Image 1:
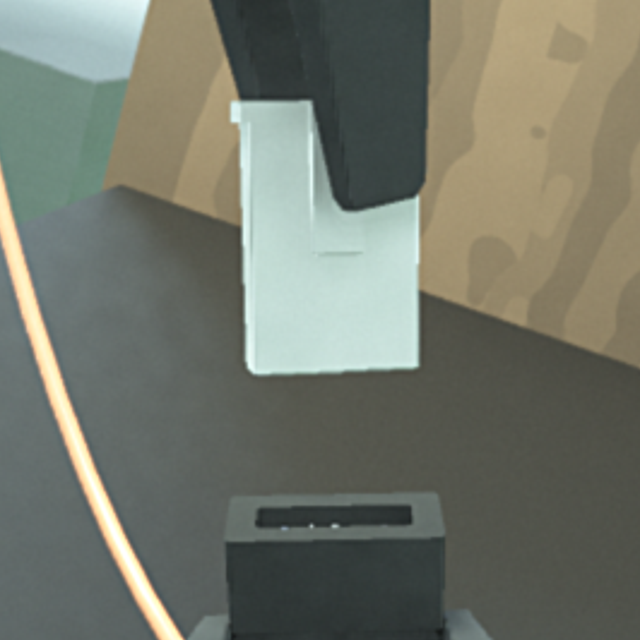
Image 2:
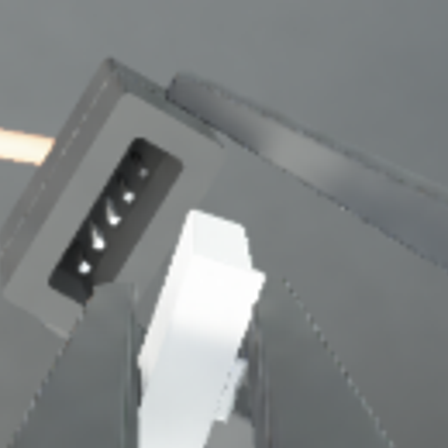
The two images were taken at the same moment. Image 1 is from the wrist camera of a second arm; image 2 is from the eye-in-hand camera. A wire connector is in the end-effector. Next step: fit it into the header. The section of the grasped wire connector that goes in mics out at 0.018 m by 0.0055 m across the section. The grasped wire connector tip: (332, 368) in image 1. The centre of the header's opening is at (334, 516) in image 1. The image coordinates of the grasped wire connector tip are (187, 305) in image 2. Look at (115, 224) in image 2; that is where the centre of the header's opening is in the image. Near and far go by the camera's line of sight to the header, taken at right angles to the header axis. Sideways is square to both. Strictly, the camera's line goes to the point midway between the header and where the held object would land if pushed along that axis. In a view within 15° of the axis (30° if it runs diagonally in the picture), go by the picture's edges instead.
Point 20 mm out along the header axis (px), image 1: (331, 355)
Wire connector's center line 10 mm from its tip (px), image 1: (331, 276)
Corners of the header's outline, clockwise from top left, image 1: (257, 507), (411, 503), (414, 525), (254, 528)
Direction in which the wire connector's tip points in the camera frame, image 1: [0.01, 0.96, 0.29]
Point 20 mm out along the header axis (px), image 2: (134, 276)
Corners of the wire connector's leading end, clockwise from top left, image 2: (191, 208), (245, 227), (184, 401), (130, 383)
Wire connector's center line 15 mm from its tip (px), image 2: (188, 341)
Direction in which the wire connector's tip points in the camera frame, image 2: [0.00, -0.14, 0.99]
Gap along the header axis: 20.4 mm
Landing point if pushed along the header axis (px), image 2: (163, 250)
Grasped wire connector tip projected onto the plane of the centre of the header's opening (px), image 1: (335, 537)
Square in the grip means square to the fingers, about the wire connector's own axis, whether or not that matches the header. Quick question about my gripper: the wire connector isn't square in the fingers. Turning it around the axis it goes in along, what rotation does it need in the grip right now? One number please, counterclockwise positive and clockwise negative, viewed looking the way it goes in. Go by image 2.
21.0°
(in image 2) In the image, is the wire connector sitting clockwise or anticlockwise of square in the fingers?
clockwise
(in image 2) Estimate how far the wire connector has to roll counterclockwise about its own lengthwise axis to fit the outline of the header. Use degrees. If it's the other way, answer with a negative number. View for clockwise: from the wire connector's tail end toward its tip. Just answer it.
-12.4
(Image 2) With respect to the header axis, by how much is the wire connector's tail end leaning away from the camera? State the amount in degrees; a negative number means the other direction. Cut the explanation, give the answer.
-7.0
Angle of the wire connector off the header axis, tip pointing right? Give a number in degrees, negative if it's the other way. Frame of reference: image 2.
+4.8
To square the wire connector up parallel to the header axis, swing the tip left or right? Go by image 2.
Left
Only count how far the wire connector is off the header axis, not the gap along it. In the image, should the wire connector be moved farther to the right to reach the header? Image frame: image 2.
No
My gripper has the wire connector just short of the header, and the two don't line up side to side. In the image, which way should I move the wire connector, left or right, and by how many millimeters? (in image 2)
Left, 3.6 mm
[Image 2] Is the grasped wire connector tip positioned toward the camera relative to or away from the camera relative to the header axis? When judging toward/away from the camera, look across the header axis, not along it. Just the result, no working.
Away
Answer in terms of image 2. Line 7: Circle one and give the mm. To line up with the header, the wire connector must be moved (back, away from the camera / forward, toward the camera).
Forward, toward the camera, 4.6 mm
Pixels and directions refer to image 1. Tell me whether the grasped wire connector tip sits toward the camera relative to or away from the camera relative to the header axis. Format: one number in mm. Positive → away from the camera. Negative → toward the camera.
-5.9
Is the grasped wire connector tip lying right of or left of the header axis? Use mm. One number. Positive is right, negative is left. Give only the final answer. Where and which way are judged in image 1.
+0.1
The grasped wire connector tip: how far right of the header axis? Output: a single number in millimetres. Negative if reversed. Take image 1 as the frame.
+0.1
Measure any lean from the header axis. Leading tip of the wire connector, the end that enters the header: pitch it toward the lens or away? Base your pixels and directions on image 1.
Away
